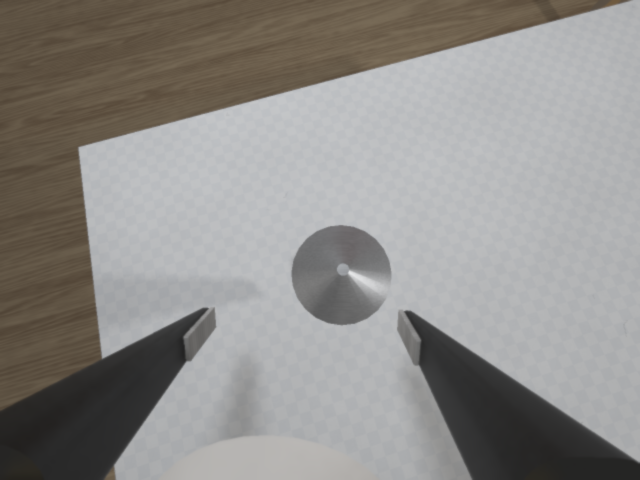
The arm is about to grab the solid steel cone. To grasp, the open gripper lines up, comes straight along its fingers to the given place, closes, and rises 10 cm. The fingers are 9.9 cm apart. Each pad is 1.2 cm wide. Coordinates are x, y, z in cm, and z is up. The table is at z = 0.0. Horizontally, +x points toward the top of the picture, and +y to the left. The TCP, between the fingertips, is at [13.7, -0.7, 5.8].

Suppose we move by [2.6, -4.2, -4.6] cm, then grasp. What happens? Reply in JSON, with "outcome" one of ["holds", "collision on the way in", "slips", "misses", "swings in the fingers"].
{"outcome": "slips"}

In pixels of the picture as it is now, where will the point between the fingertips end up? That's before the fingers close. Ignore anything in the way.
[368, 278]

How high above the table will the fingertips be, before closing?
1.2 cm

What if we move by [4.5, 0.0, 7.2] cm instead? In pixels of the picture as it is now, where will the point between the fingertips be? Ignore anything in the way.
[294, 187]

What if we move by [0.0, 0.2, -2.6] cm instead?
[304, 316]

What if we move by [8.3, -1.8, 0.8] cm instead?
[338, 171]
